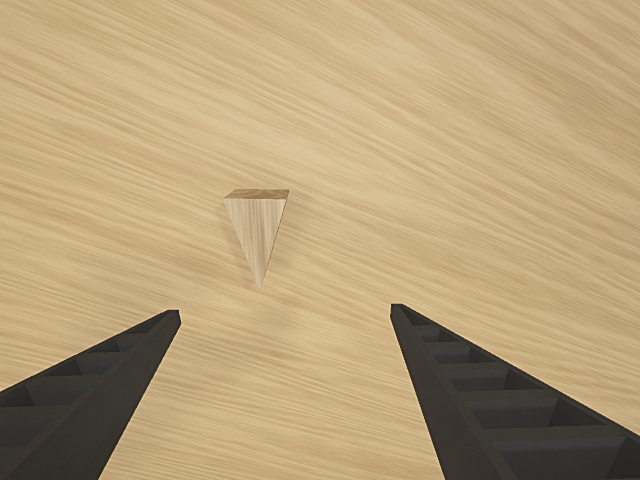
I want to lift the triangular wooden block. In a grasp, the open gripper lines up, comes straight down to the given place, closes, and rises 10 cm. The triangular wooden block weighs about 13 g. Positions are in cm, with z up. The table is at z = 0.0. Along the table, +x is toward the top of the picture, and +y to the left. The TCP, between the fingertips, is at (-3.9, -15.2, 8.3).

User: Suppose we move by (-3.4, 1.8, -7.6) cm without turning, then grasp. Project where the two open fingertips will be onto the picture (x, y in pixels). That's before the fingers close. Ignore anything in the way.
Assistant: (211, 290) and (326, 287)

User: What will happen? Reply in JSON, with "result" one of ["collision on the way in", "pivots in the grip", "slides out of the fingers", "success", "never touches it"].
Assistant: {"result": "never touches it"}

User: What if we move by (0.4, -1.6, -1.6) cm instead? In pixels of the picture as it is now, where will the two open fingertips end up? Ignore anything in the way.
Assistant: (237, 281) and (421, 277)

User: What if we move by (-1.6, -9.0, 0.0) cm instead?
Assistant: (435, 349) and (626, 343)
